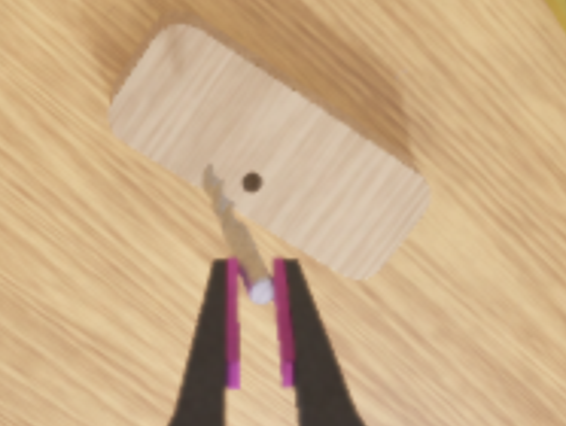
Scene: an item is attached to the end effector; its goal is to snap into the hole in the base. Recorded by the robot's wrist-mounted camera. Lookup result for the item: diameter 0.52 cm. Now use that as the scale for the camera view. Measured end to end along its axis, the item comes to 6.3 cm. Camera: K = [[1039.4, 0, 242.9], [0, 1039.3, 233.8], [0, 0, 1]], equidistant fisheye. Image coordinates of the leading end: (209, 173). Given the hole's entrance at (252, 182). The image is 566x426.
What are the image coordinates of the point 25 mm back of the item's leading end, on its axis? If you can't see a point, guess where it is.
(227, 213)

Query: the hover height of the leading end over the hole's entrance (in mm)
15.1

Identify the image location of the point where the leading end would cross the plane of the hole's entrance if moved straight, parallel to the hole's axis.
(205, 152)

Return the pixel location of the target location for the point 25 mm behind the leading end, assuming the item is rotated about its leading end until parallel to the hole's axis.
(216, 213)

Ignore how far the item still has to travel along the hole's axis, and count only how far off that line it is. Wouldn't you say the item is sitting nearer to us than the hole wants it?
Yes

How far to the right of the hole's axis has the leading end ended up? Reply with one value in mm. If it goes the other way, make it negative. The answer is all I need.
-9.5

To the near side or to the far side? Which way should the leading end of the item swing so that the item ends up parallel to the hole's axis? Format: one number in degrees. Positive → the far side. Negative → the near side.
+1

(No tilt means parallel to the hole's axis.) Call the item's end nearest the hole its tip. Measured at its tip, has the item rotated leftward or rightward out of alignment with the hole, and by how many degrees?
Leftward, 5°

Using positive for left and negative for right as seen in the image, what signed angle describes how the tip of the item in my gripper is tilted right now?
5°
